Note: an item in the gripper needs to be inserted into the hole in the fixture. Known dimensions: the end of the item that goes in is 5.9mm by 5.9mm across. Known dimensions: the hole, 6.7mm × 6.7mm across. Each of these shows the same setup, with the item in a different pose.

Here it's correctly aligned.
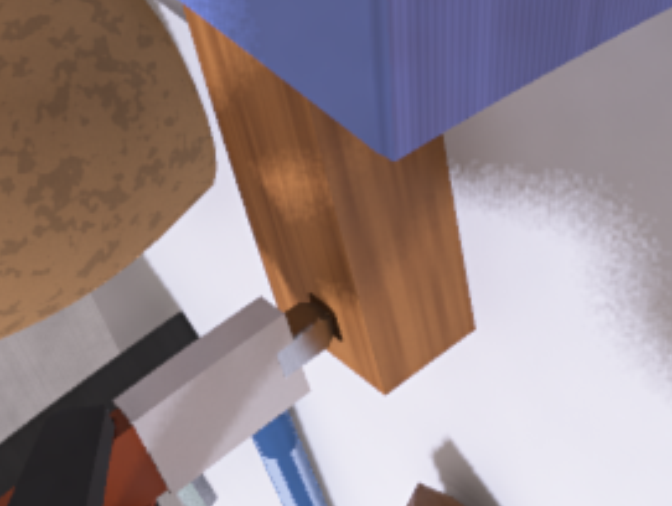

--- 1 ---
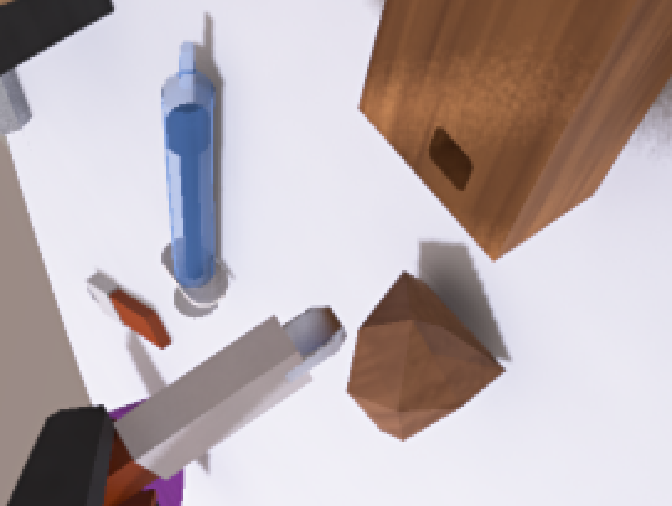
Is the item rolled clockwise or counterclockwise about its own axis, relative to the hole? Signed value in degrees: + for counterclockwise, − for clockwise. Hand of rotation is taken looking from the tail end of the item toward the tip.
1.1
